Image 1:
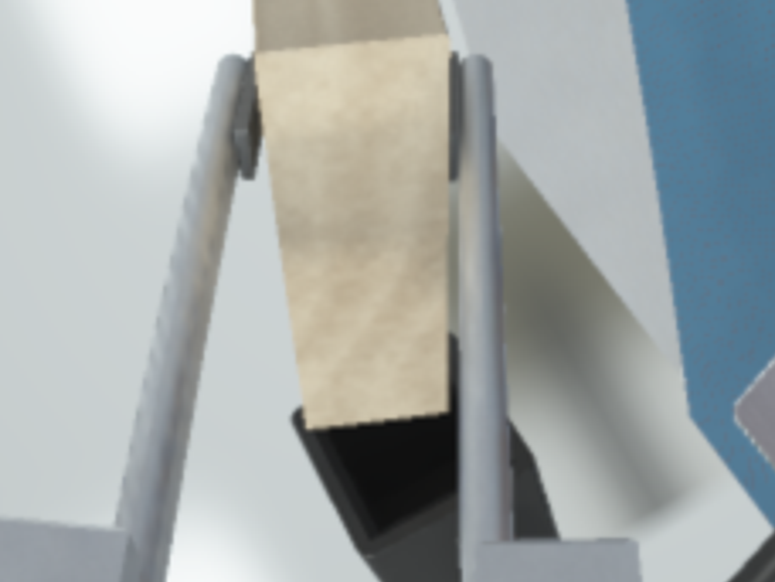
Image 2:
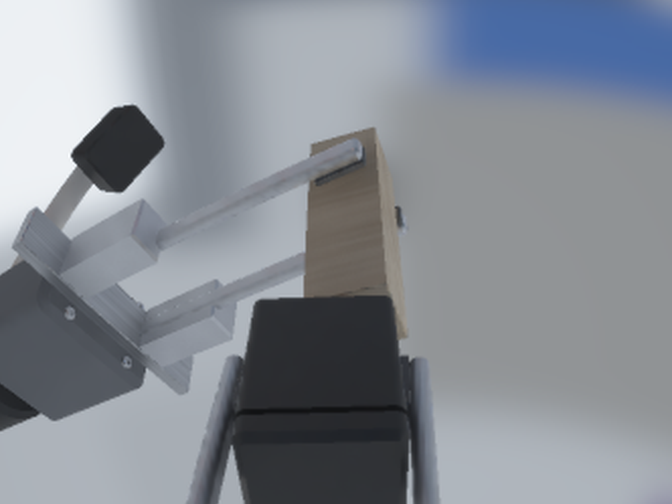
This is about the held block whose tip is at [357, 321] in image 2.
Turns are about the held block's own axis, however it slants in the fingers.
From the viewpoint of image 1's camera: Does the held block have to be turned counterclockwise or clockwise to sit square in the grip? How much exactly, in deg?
clockwise, 9.7 degrees

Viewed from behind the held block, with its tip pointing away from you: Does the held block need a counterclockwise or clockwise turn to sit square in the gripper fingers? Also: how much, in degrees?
clockwise, 9.7 degrees

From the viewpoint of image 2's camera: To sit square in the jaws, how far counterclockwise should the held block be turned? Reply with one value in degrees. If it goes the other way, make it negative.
9.7

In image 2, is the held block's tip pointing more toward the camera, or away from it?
toward
